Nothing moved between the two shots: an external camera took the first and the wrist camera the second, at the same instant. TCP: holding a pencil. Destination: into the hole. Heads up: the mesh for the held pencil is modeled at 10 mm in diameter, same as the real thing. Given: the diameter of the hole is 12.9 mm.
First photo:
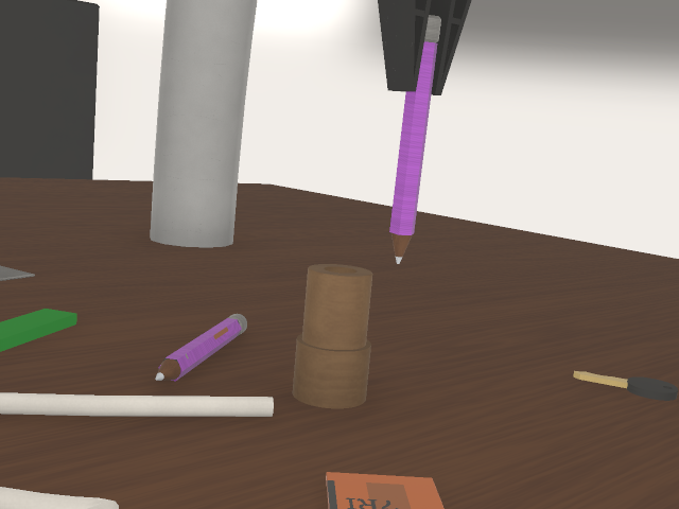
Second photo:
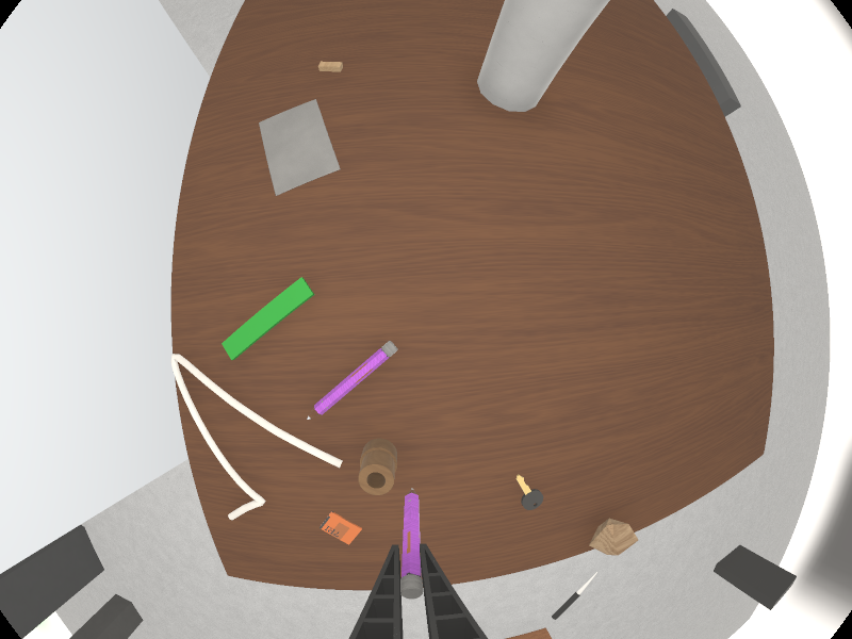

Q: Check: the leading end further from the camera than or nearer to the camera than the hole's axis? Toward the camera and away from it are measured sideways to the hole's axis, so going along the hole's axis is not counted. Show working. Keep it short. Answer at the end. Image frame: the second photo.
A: The second photo: leading end at (412, 488), hole at (376, 480)
The first photo: leading end at (398, 263), hole at (340, 269)
Let g be the gap along the axis, d the offset away from the second photo's camera, and s the offset to the right in the second photo
s ≈ 24.6 mm
In the second photo it looks 2.2 mm out along the axis: 0.45 g + 0.89 d - 0.11 s = 2.2
In the first photo it looks 4.4 mm out along the axis: 0.98 g - 0.14 d + 0.1 s = 4.4
Solving: g = 2.6 mm, d = 4.2 mm
Answer: further

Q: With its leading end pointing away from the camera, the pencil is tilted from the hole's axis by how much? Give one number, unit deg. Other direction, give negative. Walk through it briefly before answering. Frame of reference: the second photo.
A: If it were straight, the pencil would be seen about 28° from end-on
It's seen about 33° from end-on
Its rear end leans 33 - 28 = 5° further from the camera, so its leading end points nearer to the camera
Answer: -5

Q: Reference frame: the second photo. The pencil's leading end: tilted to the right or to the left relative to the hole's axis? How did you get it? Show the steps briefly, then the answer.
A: Leading end at (412, 488)
50 mm back along its center line: (411, 534)
If it were straight, that would be at (416, 529)
The difference has a component of 4.1 px to the left
At about 1.85 px/mm, that's 4.1 / 1.85 = 2.2 mm
Its rear end leans asin(2.2 / 50) = 3° that way, so its leading end points to the right
Answer: right

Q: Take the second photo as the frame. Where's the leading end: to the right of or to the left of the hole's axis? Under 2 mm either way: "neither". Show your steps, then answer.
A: Leading end at (412, 488), hole at (376, 480)
Gap along the axis ≈ 2.5 mm
Pushed straight in, it lands at (411, 487)
Its miss has a component of 36.0 px to the right
Scale that way ≈ 1.46 px/mm
Offset = 36.0 / 1.46 = 24.7 mm
Answer: right
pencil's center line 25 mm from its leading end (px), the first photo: (405, 201)
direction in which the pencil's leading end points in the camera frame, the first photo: [-0.10, 0.96, 0.24]
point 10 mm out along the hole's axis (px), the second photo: (375, 487)
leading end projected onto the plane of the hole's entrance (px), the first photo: (397, 270)
